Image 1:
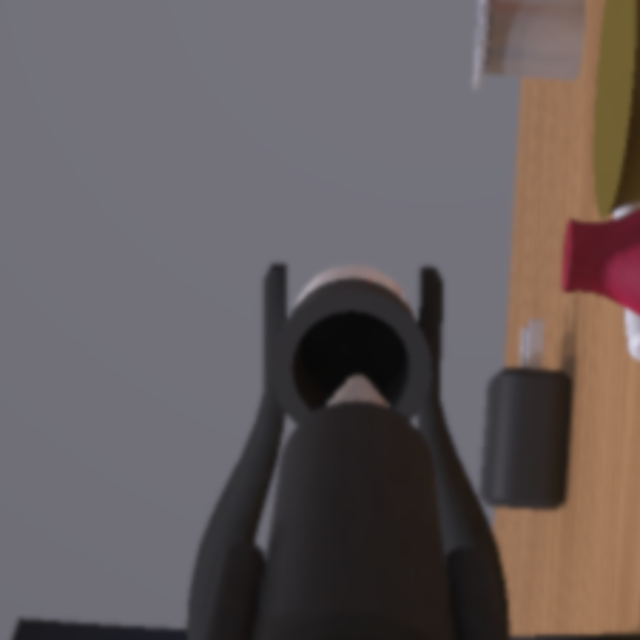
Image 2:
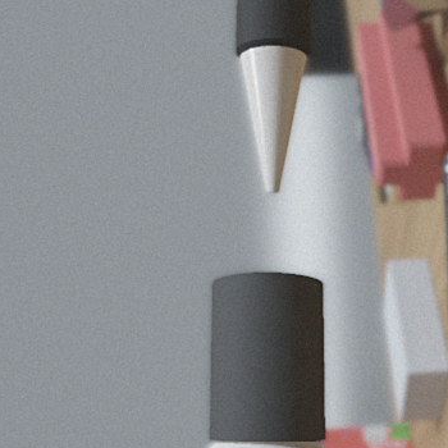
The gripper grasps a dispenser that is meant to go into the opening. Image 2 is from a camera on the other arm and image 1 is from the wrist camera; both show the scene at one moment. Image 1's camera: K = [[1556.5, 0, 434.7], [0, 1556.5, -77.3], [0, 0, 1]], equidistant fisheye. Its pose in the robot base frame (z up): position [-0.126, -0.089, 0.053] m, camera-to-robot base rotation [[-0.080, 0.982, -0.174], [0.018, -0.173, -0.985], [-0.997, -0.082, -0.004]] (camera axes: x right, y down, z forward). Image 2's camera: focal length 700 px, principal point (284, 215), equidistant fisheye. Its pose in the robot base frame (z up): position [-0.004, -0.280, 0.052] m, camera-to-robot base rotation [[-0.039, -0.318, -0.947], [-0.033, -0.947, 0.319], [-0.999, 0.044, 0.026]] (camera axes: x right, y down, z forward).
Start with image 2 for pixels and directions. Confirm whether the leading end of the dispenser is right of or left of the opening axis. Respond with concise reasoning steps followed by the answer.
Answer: Tip at (272, 192), opening at (267, 284)
Gap along the axis ≈ 14.8 mm
Pushed straight in, it lands at (272, 284)
Its miss has a component of 4.8 px right
Scale that way ≈ 6.61 px/mm
Offset = 4.8 / 6.61 = 0.7 mm
So: right

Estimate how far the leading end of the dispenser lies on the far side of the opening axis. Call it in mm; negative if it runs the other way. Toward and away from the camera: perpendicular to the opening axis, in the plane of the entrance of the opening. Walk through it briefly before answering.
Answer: Tip at (272, 192), opening at (267, 284)
Gap along the axis ≈ 14.8 mm
Pushed straight in, it lands at (272, 284)
Its miss has a component of 0.0 px toward the camera
Scale that way ≈ 1.47 px/mm
Offset = 0.0 / 1.47 = 0.0 mm
So: 0.0

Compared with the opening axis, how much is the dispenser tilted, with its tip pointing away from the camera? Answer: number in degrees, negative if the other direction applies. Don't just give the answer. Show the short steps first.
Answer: Tip at (272, 192)
30 mm back along its center line: (273, 17)
If it were straight, that would be at (273, 32)
The difference has a component of 17.8 px toward the camera
At about 3.23 px/mm, that's 17.8 / 3.23 = 5.5 mm
Its tail end leans asin(5.5 / 30) = 11° that way, so its tip points away from the camera
So: 11
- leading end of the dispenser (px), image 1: (358, 386)
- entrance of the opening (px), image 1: (351, 368)
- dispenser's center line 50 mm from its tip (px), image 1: (354, 609)
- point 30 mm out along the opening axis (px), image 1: (349, 407)
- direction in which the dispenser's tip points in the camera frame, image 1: [-0.04, -0.01, 1.00]
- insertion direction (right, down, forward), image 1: [-0.05, 0.17, 0.98]
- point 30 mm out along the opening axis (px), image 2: (268, 107)
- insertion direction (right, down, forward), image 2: [0.00, 0.95, -0.32]
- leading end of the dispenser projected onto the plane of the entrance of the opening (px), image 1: (358, 369)

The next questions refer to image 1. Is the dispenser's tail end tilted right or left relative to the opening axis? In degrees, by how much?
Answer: 0 degrees

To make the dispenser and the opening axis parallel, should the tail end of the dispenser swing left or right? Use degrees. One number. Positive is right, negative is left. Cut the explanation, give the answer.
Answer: 0

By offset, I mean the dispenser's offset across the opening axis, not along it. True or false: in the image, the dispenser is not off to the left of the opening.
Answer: True

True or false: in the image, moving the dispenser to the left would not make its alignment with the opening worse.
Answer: True
